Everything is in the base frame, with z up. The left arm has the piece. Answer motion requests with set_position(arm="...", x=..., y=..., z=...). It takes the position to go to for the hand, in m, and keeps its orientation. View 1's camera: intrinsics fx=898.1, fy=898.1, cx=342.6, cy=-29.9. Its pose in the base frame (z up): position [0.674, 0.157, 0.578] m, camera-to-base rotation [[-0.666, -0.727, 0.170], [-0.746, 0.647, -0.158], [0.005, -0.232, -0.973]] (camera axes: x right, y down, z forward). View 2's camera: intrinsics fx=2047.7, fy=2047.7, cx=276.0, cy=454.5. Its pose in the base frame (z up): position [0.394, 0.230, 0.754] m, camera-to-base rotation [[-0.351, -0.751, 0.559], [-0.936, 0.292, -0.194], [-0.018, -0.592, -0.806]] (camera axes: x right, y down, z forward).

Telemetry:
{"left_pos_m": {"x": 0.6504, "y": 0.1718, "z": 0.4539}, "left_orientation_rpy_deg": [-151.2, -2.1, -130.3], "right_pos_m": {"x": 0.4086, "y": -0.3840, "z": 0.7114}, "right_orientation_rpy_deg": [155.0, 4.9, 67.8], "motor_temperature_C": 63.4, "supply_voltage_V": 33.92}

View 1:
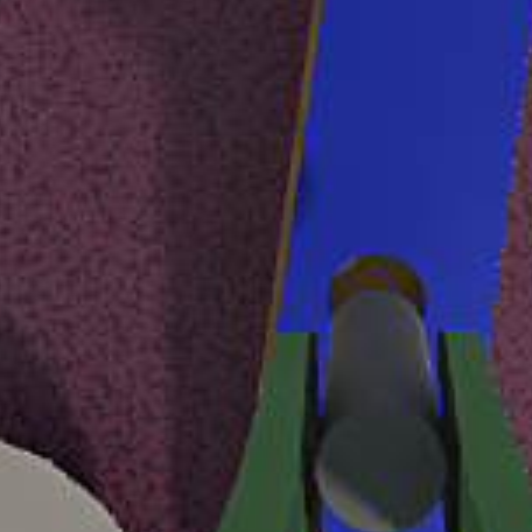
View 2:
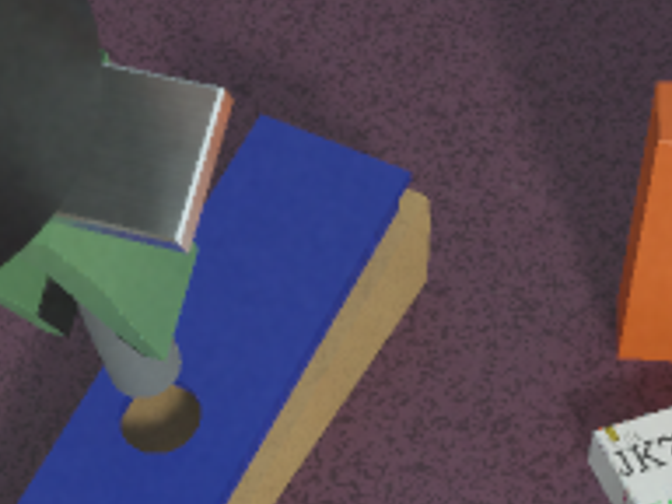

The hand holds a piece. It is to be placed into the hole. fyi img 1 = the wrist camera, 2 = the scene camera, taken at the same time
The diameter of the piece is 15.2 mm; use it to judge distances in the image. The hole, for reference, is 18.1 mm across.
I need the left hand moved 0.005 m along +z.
set_position(arm="left", x=0.6504, y=0.1718, z=0.4589)
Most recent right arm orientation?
[155.0, 4.9, 67.8]
